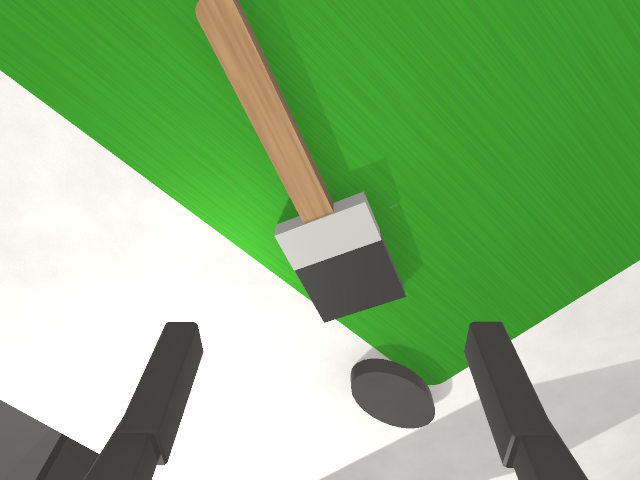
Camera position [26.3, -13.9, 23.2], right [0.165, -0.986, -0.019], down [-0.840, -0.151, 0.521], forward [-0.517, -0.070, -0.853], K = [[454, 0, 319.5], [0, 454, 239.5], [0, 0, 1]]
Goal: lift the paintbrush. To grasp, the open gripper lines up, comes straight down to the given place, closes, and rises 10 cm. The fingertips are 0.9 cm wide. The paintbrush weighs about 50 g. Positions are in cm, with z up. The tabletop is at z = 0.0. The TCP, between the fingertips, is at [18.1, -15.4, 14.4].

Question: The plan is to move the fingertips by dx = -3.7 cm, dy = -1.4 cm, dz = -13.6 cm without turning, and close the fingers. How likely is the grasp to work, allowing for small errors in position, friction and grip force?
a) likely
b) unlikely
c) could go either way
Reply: c

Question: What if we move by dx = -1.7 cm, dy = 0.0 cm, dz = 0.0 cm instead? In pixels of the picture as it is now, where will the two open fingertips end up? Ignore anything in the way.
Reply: [199, 382] and [445, 382]

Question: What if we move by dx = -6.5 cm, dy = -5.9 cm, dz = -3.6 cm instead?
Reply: [360, 410] and [529, 411]

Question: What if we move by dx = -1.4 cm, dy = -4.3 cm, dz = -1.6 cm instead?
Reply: [350, 351] and [572, 351]

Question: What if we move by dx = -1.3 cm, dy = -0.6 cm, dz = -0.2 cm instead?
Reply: [222, 368] and [468, 368]

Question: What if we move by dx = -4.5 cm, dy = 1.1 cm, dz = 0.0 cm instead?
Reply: [162, 438] and [384, 439]
